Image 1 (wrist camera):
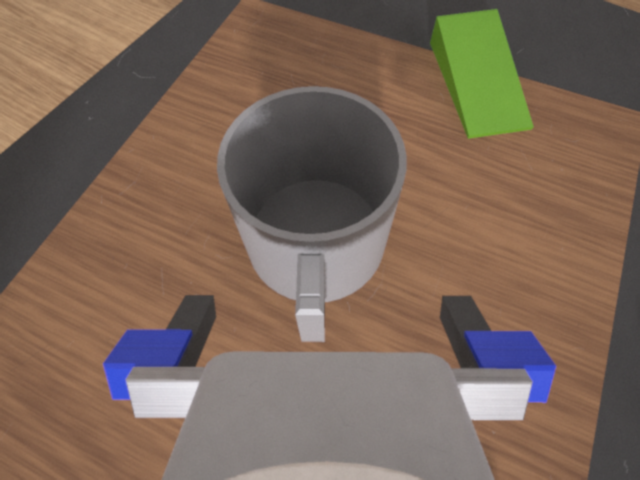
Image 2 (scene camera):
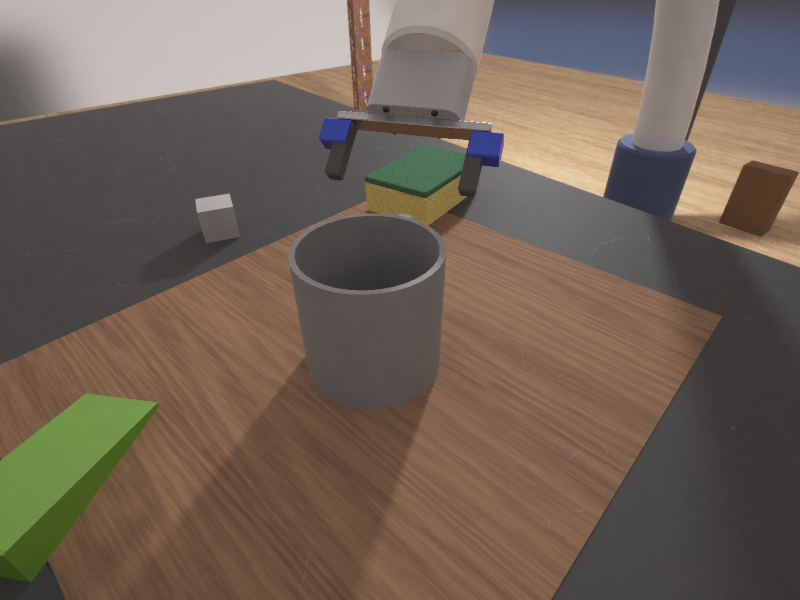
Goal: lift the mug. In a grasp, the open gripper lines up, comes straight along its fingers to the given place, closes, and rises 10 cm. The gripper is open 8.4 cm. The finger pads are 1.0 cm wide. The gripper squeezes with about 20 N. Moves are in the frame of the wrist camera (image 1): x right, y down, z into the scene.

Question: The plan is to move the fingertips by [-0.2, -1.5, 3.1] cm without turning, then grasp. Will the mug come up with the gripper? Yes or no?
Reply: Yes

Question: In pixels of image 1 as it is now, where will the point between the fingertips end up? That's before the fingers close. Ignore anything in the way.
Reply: [321, 260]

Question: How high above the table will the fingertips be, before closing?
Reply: 6.9 cm
